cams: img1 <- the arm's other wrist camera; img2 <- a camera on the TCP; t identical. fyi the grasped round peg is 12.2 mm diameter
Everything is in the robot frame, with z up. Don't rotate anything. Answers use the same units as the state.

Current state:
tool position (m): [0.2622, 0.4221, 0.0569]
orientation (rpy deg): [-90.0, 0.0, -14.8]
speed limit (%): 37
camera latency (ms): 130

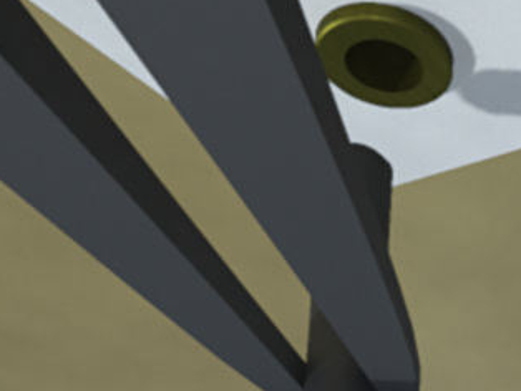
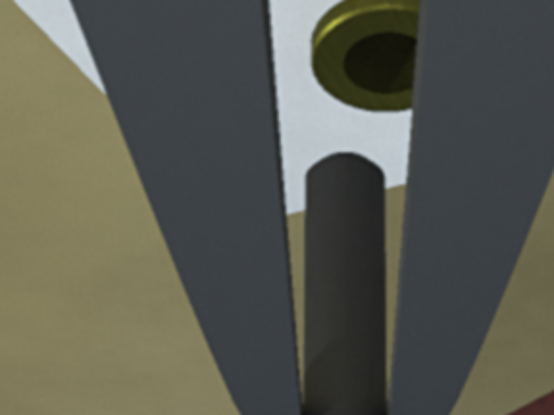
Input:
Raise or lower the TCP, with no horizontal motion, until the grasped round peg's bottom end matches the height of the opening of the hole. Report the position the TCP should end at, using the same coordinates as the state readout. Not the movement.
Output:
[0.2622, 0.4221, 0.0455]
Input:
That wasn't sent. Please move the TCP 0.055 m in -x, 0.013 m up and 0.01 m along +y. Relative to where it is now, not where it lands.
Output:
[-0.0550, 0.0100, 0.0130]
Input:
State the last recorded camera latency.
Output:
130 ms
